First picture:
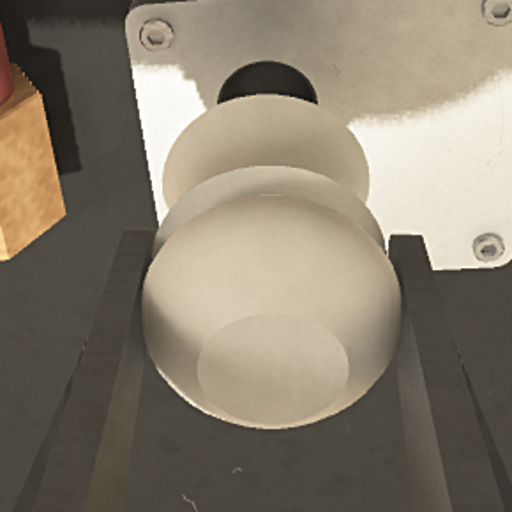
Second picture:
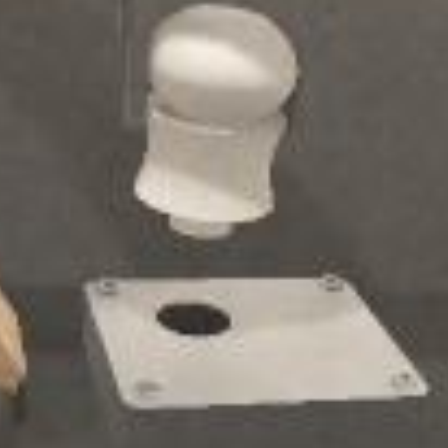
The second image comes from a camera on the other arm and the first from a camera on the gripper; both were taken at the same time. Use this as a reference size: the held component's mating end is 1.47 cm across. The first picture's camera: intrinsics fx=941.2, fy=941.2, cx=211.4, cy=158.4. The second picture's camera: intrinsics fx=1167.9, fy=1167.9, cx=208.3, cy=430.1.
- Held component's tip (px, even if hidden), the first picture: [264, 160]
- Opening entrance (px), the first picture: [267, 106]
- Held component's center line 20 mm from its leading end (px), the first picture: [267, 234]
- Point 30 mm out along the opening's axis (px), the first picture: [264, 198]
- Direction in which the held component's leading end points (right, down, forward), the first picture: [0.03, -0.52, 0.85]
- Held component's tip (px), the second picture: [199, 225]
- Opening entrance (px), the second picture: [193, 318]
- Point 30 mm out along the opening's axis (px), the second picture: [204, 199]
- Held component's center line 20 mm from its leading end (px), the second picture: [210, 141]
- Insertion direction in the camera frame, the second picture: [-0.09, 0.84, 0.53]
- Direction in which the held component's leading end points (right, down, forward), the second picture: [-0.13, 0.84, 0.52]
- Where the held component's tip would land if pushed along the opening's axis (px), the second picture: [191, 314]
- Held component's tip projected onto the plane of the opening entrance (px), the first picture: [266, 94]

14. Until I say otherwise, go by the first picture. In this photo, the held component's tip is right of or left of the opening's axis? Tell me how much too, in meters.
0.0002 m left

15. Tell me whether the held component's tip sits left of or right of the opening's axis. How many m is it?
0.0002 m left

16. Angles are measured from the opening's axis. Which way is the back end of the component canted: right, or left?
It's canted right.

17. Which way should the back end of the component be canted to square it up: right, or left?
It should be canted left.

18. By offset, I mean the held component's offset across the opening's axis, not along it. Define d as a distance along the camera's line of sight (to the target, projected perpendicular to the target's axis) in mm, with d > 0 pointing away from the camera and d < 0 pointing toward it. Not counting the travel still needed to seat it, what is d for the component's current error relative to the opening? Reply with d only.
-2.4
